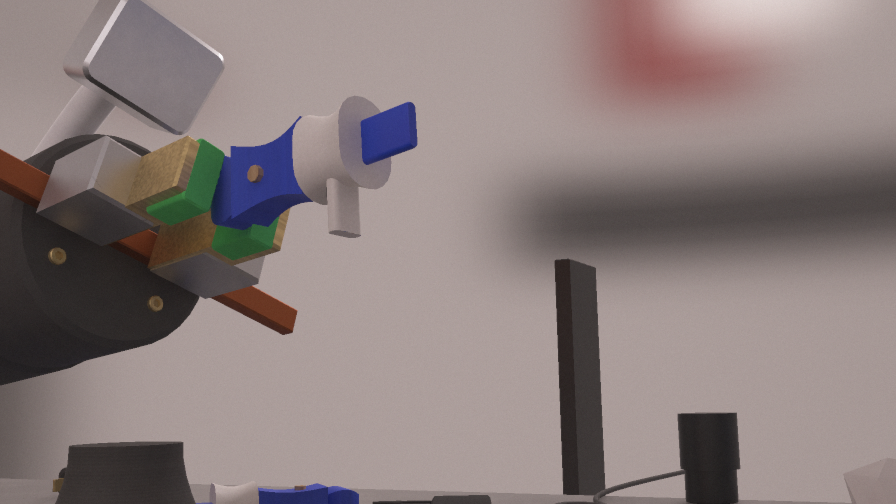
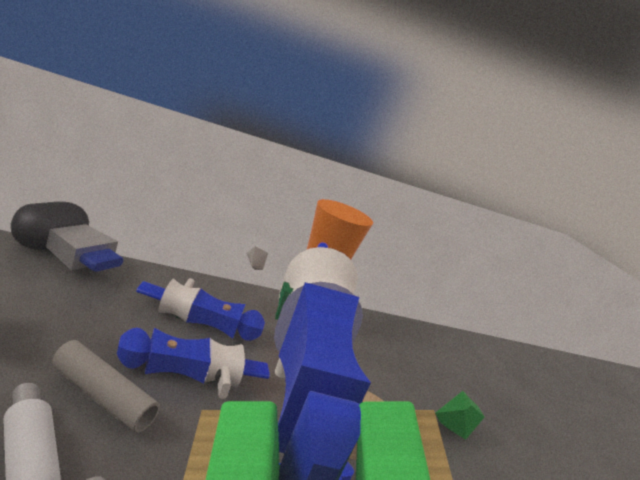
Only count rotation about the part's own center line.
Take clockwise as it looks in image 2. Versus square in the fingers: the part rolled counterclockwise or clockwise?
clockwise
